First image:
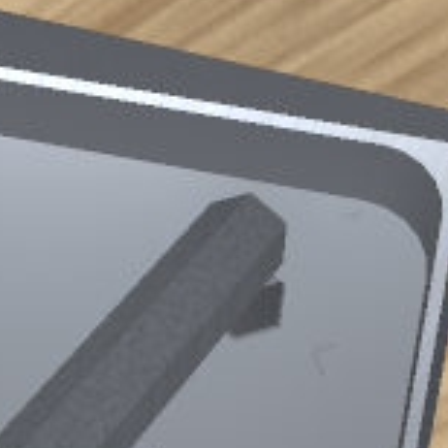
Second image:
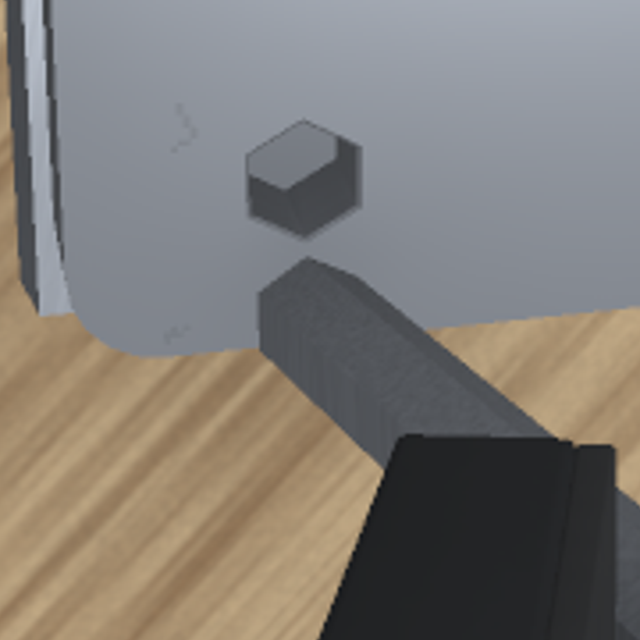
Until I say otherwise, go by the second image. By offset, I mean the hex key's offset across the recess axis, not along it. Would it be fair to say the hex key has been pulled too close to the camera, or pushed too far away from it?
pushed
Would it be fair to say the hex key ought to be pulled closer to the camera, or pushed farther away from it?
pulled
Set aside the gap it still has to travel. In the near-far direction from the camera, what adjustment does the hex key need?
Move it nearer the camera.
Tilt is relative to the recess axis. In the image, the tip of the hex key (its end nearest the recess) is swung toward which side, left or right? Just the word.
left
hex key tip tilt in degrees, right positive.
-12
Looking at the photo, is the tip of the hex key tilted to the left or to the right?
To the left.
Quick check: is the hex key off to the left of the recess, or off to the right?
It's off to the left.
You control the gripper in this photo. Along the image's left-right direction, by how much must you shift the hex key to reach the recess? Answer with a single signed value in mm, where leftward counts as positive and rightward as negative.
-2.8 mm
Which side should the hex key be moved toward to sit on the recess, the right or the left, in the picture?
right
